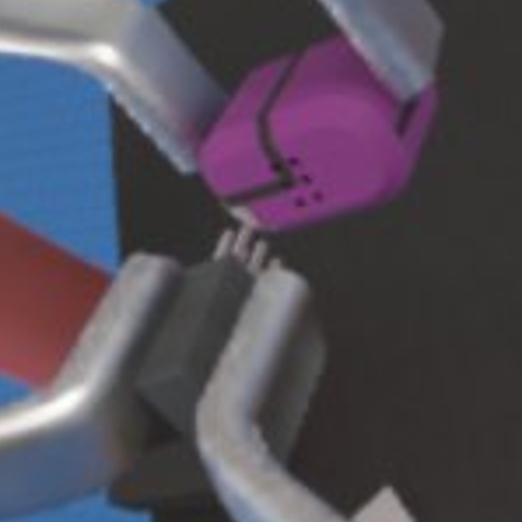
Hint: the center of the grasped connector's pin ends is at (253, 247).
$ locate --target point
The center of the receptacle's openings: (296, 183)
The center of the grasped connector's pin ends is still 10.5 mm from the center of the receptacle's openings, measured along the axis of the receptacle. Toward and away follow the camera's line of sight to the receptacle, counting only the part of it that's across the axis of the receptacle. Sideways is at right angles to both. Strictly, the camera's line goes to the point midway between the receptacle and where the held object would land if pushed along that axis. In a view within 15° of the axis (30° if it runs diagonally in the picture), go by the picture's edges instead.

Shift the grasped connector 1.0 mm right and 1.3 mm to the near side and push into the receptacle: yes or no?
No. Swing the grasped connector's tail end 3 deg left and 4 deg to the far side, pivoting on its tip. Twist it 3 deg clockwise, as seen from its tail end. Then make that move, and slide it straight in.
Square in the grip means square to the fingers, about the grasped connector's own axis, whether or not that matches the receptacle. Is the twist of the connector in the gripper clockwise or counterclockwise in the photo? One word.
counterclockwise
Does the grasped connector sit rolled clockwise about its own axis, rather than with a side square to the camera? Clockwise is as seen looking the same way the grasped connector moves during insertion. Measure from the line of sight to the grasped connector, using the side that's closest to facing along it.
yes
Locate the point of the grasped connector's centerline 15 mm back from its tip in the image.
(212, 347)
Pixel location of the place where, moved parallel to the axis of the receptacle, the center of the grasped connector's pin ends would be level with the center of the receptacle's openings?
(284, 186)
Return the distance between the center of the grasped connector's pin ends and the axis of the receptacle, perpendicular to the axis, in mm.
1.6
